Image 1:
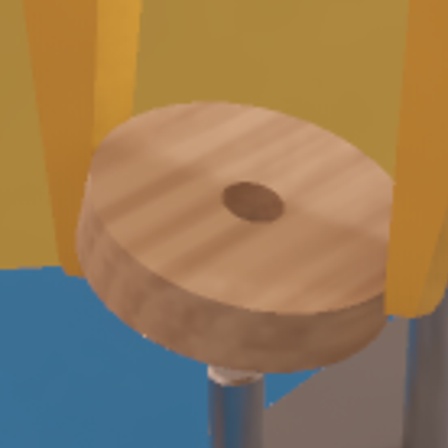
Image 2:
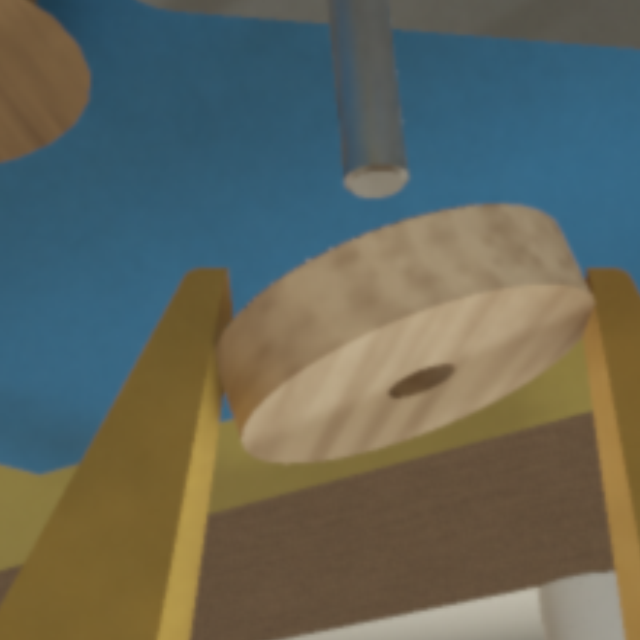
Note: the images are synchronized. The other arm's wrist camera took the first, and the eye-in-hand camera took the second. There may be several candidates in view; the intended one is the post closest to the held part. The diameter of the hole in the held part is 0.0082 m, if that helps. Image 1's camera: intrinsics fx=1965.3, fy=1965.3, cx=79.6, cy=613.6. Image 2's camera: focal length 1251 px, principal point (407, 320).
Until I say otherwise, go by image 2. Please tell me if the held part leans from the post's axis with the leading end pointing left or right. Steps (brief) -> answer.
Leading end at (390, 304)
10 mm back along its center line: (422, 381)
If it were straight, that would be at (399, 386)
The difference has a component of 23.3 px right
At about 8.91 px/mm, that's 23.3 / 8.91 = 2.6 mm
Its back end leans asin(2.6 / 10) = 15° that way, so its leading end points left
Answer: Left
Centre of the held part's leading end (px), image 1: (235, 263)
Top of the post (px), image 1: (235, 365)
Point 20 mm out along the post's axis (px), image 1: (234, 235)
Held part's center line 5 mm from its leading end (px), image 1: (244, 233)
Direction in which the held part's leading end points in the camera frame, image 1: [-0.16, 0.65, 0.74]
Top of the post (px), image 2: (377, 184)
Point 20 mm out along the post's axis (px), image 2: (393, 338)
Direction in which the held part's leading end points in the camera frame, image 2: [-0.36, -0.87, 0.34]
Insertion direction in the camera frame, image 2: [-0.10, -0.92, 0.38]
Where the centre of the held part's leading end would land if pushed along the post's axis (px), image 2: (378, 184)
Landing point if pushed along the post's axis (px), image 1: (236, 365)
